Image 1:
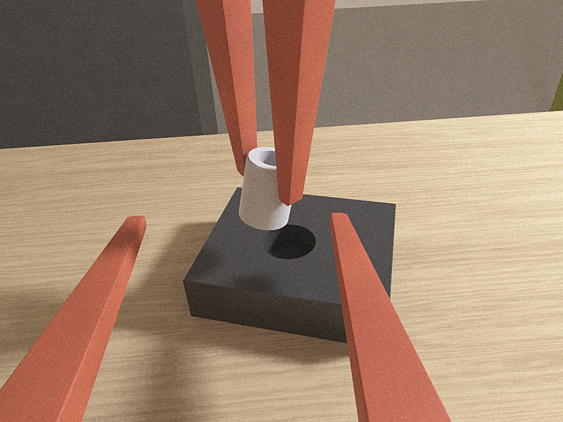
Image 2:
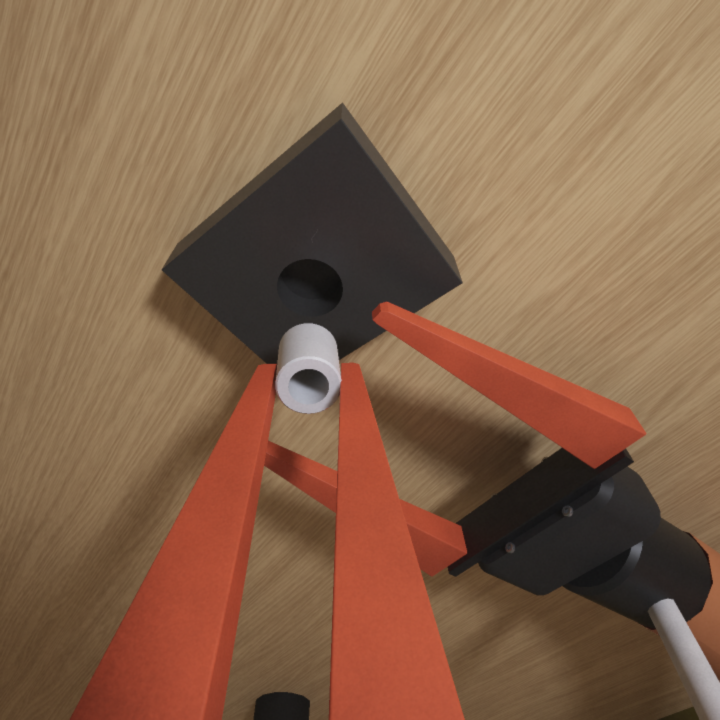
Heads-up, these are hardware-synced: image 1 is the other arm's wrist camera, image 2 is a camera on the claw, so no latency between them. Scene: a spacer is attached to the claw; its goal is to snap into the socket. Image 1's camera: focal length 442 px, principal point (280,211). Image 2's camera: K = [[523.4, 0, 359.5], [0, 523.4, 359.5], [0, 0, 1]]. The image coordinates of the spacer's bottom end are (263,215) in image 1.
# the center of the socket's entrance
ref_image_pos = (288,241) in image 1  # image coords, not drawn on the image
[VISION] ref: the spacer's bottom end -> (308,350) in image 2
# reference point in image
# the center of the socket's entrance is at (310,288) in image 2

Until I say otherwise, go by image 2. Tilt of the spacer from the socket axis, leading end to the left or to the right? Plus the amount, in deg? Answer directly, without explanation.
3° left
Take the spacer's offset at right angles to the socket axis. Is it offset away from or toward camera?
Away
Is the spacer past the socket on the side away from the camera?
Yes
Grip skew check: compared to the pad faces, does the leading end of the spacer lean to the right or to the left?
left
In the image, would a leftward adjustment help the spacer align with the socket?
Yes
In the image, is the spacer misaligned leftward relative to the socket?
No
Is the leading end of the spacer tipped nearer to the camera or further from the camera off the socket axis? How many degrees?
12° further
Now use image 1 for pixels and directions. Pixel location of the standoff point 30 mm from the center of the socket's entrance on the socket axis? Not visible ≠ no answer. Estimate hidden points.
(287,188)
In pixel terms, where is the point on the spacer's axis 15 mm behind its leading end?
(268,185)
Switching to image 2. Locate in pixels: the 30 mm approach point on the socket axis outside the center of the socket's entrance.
(304,332)
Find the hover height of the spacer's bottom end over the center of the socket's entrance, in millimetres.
22.1
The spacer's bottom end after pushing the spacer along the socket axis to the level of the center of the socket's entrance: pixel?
(311,317)
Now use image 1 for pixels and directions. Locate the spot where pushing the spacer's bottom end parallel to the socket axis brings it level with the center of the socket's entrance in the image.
(266,253)
